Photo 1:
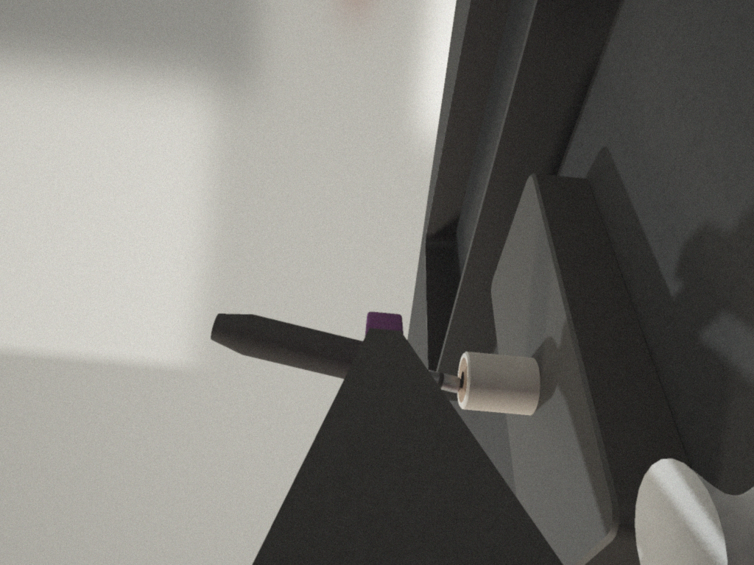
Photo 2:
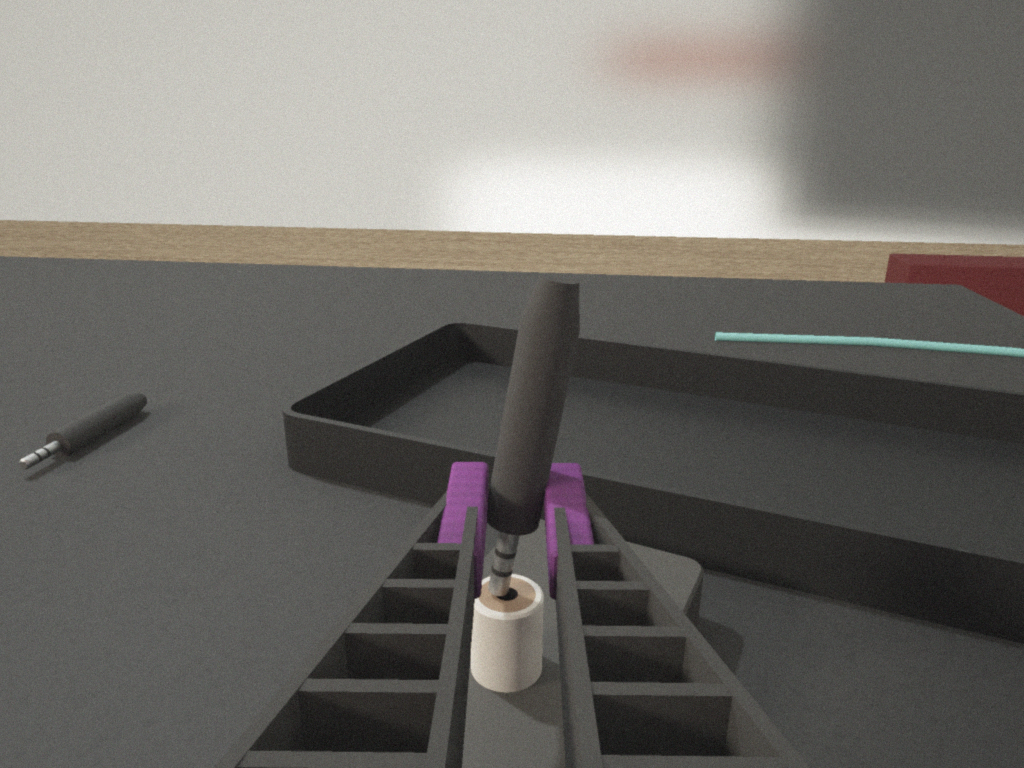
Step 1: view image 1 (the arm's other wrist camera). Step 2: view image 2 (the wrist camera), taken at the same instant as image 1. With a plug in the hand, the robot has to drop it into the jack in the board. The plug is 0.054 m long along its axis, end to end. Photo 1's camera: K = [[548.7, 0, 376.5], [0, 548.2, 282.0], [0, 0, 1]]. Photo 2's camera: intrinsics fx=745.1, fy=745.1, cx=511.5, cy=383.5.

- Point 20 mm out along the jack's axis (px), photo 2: x=507, y=487
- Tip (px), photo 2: x=497, y=591
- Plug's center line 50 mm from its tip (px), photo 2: x=554, y=305
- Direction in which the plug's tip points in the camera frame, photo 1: [0.97, 0.25, 0.08]
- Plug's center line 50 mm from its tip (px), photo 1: x=234, y=331
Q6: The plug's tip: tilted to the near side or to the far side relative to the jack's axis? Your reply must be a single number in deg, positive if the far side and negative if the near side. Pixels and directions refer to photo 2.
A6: 0
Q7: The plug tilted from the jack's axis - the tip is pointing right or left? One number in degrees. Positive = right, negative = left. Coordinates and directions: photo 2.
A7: -9
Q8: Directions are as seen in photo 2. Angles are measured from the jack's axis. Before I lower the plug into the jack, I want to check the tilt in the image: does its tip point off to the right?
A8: No
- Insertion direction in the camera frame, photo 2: [-0.01, 0.94, 0.35]
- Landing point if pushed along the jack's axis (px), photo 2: x=497, y=593
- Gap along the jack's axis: 0 mm
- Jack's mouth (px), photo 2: x=506, y=594
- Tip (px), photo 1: x=459, y=385
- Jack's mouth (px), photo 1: x=462, y=379
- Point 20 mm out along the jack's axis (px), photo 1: x=371, y=371
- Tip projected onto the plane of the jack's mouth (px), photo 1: x=461, y=385
